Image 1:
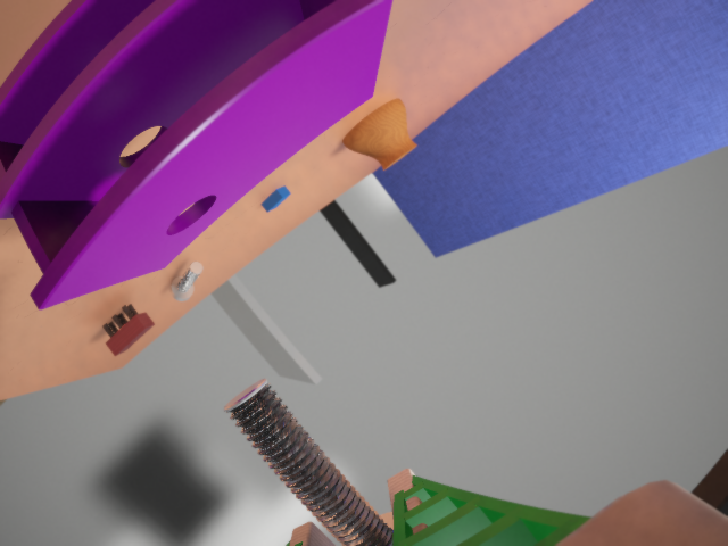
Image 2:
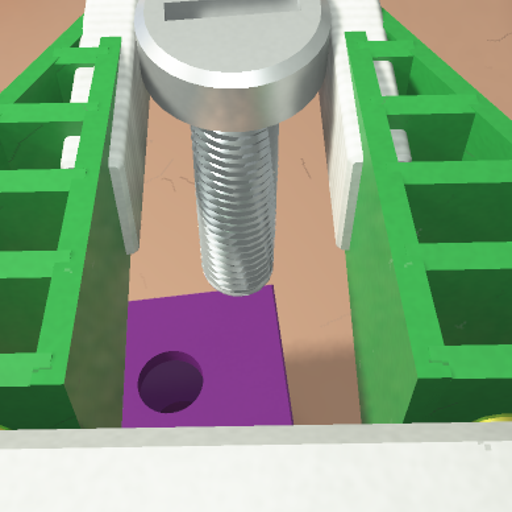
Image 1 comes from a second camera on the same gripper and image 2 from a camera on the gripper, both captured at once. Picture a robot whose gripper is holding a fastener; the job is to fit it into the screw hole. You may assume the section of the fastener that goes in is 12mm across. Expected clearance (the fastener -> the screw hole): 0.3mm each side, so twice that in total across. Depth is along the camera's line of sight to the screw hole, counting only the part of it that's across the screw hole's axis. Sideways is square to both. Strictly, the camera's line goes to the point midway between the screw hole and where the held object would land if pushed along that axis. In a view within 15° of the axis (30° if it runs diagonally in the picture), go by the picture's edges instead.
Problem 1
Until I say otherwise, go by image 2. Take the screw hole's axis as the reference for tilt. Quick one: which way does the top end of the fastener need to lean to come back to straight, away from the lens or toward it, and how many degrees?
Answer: Away from the lens, 8°
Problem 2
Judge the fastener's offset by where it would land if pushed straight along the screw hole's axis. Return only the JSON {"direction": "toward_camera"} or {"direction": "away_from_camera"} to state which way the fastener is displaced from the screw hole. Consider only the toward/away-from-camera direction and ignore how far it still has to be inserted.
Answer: {"direction": "toward_camera"}
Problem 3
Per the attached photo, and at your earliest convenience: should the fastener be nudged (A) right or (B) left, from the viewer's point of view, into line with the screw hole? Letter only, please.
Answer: B
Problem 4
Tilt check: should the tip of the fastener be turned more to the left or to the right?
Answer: right
